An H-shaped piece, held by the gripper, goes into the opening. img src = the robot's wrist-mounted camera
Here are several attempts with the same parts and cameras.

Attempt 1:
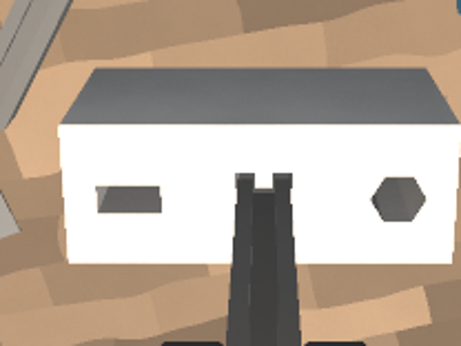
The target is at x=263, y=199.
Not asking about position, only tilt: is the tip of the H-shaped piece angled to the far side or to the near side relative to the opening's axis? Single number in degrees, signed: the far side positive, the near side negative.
0

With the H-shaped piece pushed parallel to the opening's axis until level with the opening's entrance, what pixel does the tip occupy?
x=263, y=199

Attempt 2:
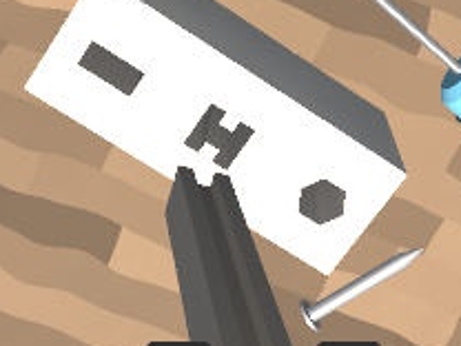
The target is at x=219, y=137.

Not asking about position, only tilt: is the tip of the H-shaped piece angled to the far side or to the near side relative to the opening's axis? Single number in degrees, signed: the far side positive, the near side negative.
0

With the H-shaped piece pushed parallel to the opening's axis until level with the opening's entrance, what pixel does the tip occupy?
x=203, y=158

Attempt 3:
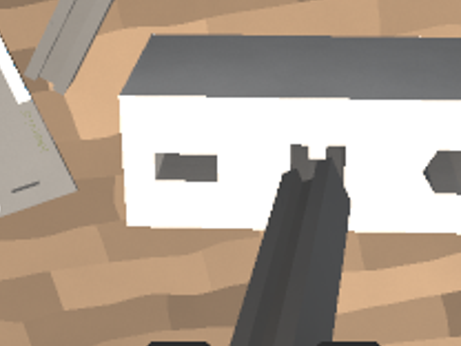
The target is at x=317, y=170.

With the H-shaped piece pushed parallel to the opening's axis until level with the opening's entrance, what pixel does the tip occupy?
x=316, y=169

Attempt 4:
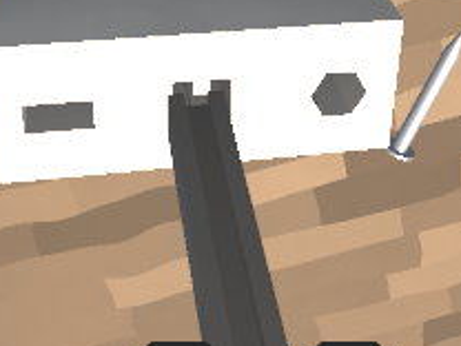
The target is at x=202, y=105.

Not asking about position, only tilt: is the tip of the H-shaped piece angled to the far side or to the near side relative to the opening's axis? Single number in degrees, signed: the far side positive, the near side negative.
-6

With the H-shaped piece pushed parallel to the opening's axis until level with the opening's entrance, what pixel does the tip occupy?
x=192, y=101

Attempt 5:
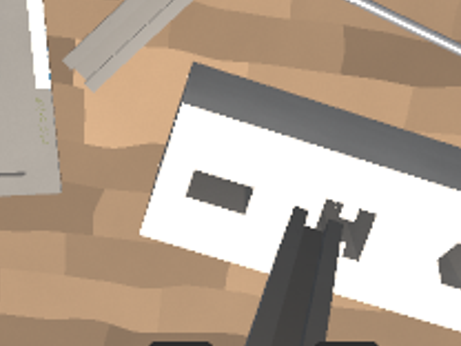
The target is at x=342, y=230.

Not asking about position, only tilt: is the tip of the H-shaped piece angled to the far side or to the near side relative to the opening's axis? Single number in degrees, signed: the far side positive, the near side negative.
5

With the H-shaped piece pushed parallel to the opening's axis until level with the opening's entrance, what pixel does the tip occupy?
x=307, y=222

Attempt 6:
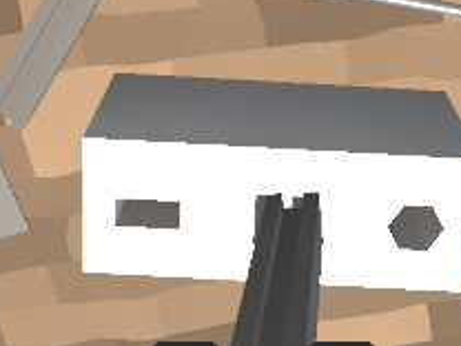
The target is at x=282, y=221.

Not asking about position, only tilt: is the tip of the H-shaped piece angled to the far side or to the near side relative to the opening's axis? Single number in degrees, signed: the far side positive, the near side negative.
5

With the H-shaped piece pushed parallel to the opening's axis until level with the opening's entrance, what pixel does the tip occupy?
x=295, y=214

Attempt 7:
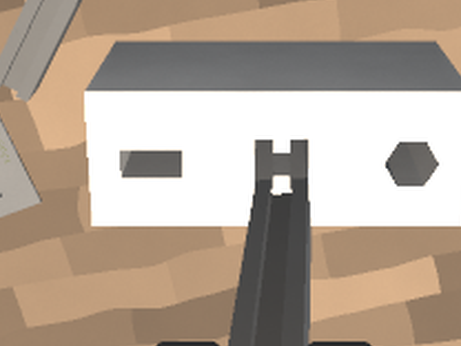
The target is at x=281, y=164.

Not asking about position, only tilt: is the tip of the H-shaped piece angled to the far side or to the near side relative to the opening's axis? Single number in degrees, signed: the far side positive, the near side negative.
0

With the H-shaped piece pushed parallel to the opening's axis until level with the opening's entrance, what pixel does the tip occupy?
x=282, y=183

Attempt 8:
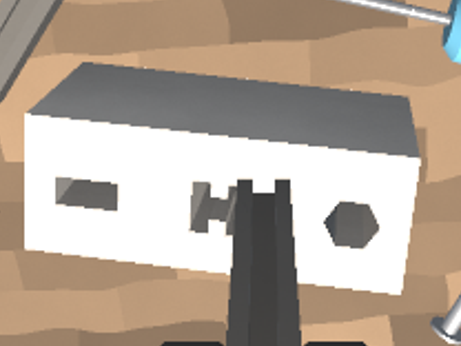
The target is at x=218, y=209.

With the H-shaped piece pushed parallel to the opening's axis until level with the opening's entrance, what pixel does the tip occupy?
x=264, y=200
